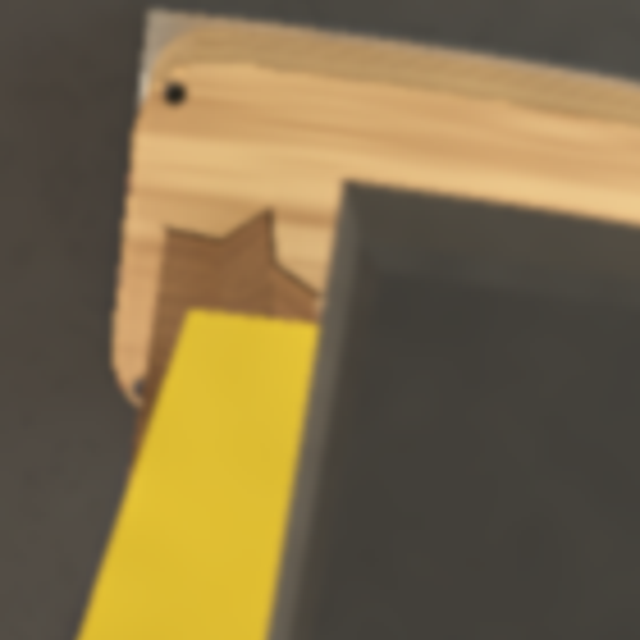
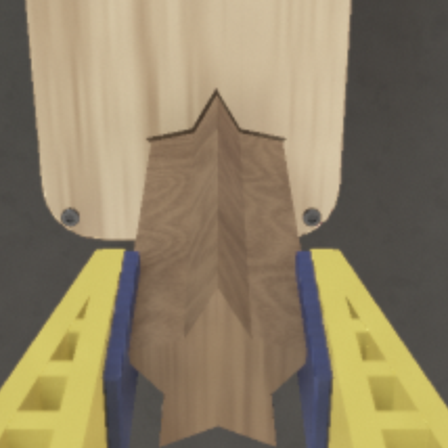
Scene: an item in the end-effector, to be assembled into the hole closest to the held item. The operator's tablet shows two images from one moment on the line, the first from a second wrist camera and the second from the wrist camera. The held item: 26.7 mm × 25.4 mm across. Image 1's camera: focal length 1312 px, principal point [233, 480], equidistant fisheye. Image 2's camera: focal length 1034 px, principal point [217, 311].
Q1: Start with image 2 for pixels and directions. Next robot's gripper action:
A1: It's lined up and straight, so guide it straight in.
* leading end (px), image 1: [229, 286]
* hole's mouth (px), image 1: [231, 285]
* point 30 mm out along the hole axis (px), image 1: [231, 360]
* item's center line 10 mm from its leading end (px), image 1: [229, 309]
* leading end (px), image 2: [217, 162]
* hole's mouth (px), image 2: [216, 160]
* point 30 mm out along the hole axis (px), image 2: [215, 220]
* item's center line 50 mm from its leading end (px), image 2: [217, 273]
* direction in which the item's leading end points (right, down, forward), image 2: [0.00, -0.49, 0.87]
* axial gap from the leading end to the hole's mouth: 0.4 mm
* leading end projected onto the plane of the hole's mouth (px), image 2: [217, 161]
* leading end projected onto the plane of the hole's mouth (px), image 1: [229, 286]
